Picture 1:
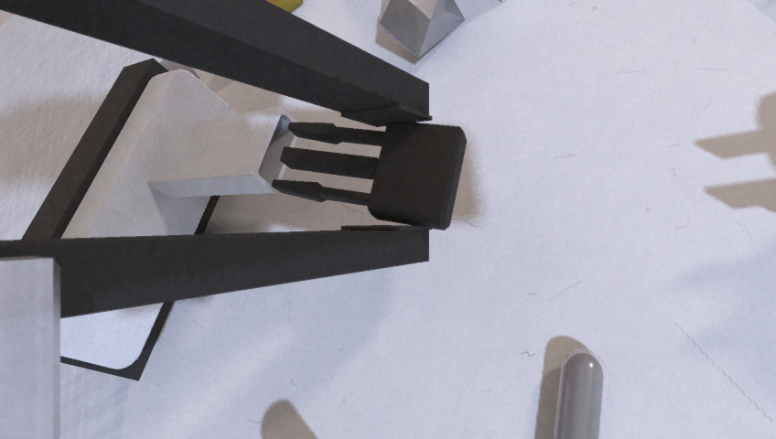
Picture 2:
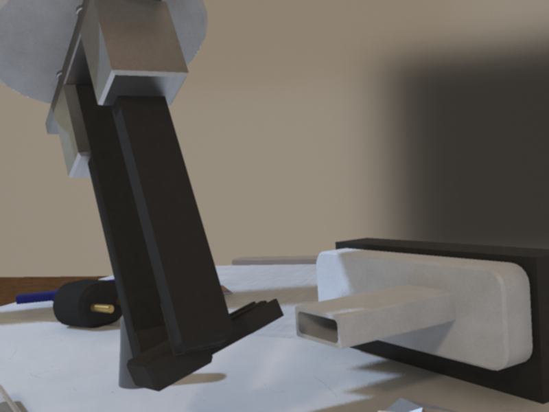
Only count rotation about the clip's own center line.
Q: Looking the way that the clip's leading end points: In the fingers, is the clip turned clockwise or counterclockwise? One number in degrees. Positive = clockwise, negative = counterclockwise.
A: 15

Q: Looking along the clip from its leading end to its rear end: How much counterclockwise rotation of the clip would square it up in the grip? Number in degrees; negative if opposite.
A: -15

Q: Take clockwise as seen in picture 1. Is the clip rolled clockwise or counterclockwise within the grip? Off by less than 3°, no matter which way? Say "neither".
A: Clockwise

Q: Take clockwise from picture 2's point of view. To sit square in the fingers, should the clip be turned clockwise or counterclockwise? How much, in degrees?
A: 15° counterclockwise
